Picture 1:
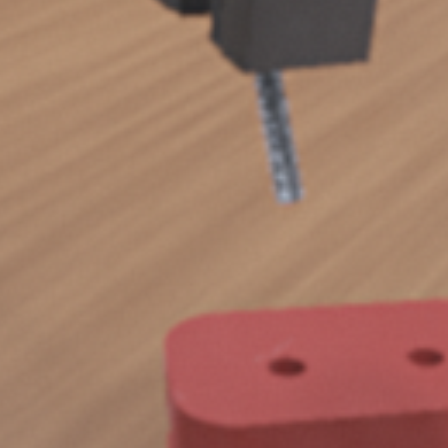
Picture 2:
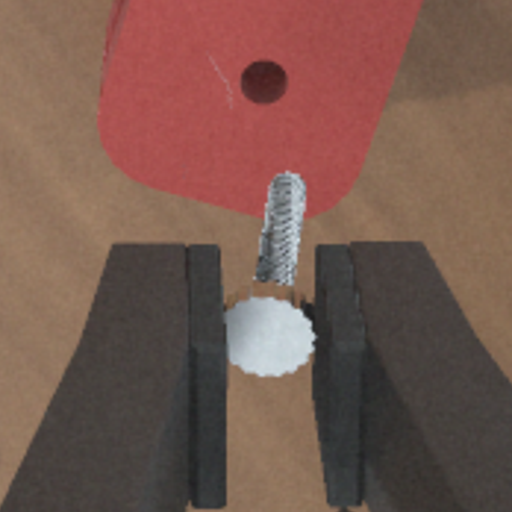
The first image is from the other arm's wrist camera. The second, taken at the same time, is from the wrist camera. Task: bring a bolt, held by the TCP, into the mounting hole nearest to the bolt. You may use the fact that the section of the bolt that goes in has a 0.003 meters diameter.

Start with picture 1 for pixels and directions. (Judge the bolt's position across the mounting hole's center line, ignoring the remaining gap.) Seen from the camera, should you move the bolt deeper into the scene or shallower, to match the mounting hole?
Deeper

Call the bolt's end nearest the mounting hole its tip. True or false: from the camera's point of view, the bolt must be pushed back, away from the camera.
True

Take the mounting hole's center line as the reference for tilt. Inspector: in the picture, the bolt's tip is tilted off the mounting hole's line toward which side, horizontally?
Right

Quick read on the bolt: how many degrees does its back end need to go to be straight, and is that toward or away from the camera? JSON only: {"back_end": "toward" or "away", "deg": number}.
{"back_end": "toward", "deg": 2.0}

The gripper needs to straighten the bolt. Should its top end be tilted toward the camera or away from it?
toward
